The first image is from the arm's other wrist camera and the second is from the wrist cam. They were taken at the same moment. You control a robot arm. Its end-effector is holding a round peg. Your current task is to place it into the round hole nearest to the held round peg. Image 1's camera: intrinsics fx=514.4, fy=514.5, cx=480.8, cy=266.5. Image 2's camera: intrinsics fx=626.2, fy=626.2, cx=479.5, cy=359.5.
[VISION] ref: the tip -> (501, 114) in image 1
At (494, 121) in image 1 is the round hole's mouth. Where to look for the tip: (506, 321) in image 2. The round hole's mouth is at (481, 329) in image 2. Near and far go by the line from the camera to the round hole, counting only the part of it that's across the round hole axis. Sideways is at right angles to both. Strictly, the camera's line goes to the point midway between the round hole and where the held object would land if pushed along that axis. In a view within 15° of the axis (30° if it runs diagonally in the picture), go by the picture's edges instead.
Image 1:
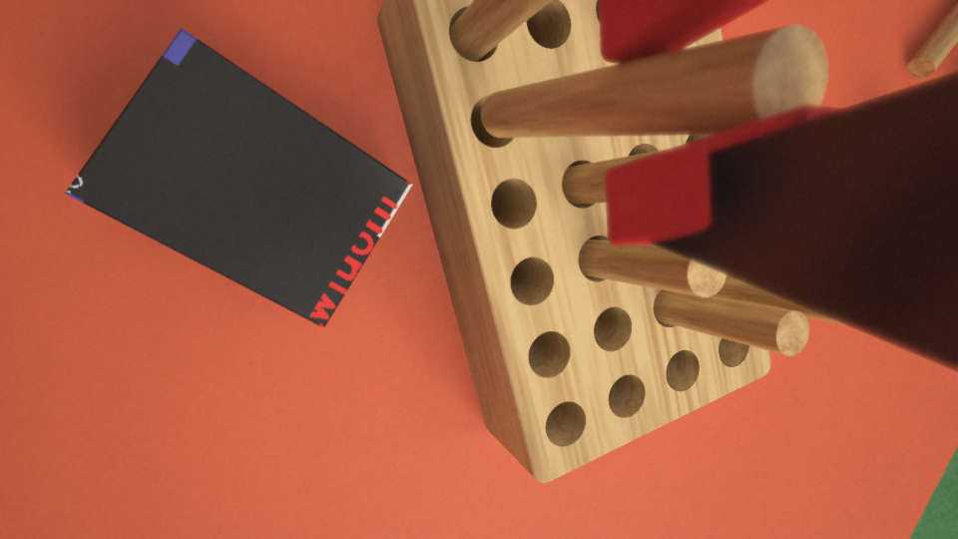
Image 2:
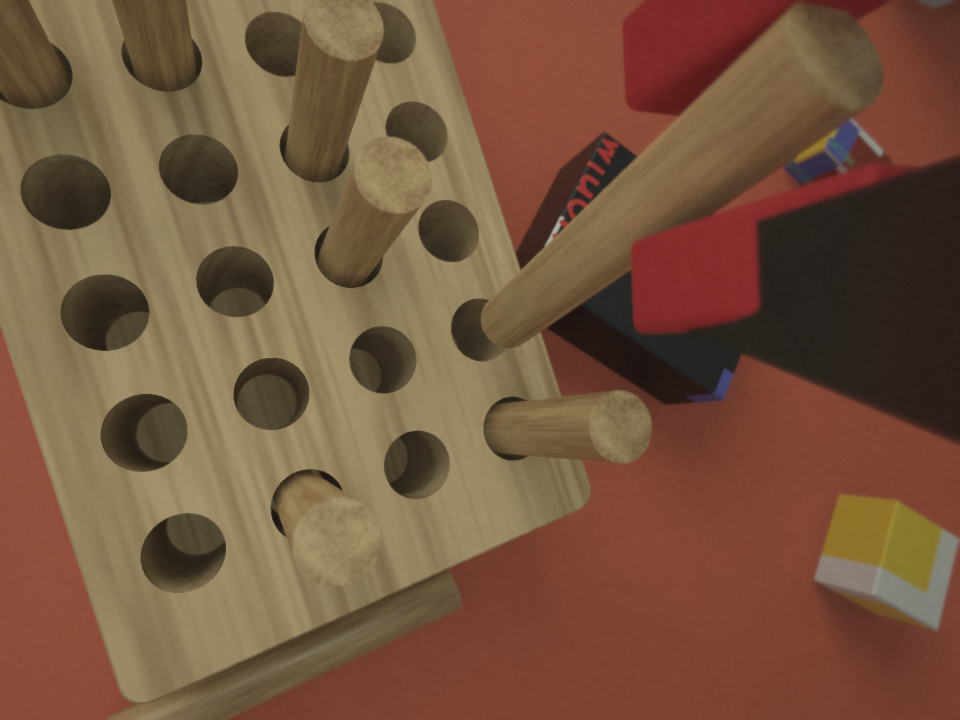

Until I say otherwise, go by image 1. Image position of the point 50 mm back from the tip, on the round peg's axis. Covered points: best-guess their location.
(657, 96)
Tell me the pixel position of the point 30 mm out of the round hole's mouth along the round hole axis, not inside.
(559, 91)
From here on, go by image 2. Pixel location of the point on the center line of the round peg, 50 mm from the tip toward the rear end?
(682, 178)
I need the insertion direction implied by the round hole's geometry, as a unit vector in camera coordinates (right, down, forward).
[-0.34, 0.11, 0.93]
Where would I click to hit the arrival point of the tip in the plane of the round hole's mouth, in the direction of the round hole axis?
(490, 329)
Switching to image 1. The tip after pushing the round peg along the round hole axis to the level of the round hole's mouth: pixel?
(487, 121)
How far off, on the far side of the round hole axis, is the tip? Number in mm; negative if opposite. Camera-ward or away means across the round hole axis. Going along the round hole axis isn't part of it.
-1.6
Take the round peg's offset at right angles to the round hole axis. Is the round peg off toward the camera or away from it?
toward
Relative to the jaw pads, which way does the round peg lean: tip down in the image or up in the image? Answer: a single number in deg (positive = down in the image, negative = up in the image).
-13
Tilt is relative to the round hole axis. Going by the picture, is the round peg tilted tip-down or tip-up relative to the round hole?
tip-up
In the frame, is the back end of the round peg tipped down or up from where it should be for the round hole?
down
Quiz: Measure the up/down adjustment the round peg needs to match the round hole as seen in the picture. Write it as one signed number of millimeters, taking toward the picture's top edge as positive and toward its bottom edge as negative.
-0.7 mm
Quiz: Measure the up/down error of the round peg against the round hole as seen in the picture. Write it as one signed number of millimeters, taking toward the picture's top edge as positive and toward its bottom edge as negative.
+0.7 mm
